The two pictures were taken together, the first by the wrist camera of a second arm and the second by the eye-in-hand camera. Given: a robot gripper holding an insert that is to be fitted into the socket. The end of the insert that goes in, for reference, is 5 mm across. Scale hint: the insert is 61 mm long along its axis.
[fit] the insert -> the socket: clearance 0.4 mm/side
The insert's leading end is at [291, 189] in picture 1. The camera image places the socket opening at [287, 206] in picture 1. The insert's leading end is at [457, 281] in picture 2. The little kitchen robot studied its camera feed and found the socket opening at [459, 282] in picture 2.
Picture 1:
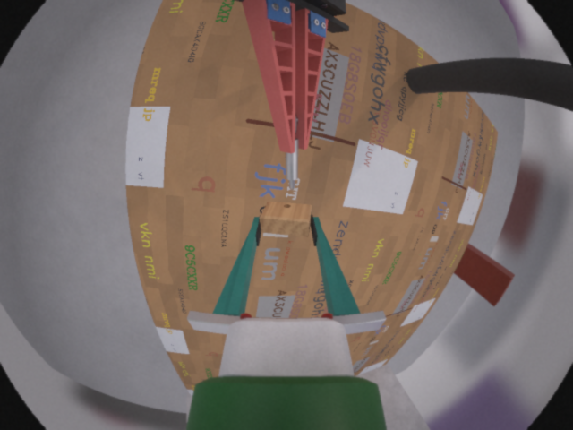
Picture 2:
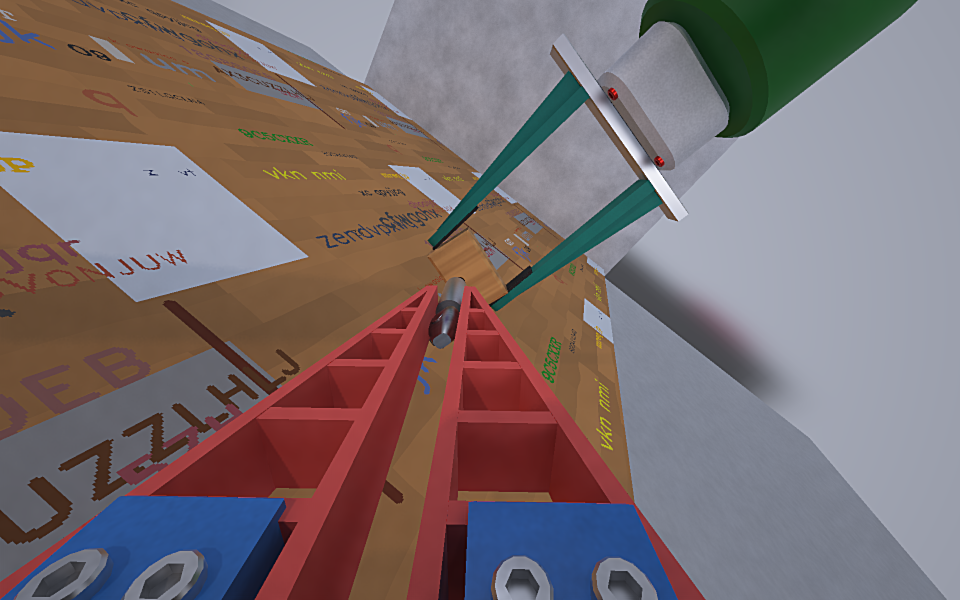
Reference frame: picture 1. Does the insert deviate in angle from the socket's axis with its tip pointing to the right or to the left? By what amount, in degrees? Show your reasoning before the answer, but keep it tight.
Tip at [291, 189]
20 mm back along its center line: [291, 165]
If it were straight, that would be at [291, 165]
The difference has a component of 0.0 px to the left
At about 1.39 px/mm, that's 0.0 / 1.39 = 0.0 mm
Its tail end leans asin(0.0 / 20) = 0° that way
So: 0 degrees
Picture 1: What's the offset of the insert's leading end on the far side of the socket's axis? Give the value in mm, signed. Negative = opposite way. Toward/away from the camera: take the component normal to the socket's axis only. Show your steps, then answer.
Picture 1: tip at [291, 189], socket at [287, 206]
Picture 2: tip at [457, 281], socket at [459, 282]
Let g be the gap along the axis, d the offset away from picture 1's camera, and s the offset to the right in picture 1
s ≈ 3.9 mm
In picture 1 it looks 12.5 mm out along the axis: 0.85 g + 0.52 d - 0.01 s = 12.5
In picture 2 it looks -0.3 mm out along the axis: 0.28 g + 0.79 d - 0.54 s = -0.3
Solving: g = 17.1 mm, d = -3.8 mm
So: -3.8
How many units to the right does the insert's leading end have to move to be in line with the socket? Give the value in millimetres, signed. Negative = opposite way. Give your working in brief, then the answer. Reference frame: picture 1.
Tip at [291, 189], socket at [287, 206]
Gap along the axis ≈ 17.1 mm
Pushed straight in, it lands at [291, 208]
Its miss has a component of 4.8 px to the right
Scale that way ≈ 1.23 px/mm
Offset = 4.8 / 1.23 = 3.9 mm
So: -3.9
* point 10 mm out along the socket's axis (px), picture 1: [286, 195]
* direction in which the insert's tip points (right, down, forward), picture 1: [0.02, 0.83, 0.56]
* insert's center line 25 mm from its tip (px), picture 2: [452, 299]
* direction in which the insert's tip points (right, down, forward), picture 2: [0.00, -0.33, 0.94]
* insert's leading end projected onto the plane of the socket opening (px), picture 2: [459, 271]
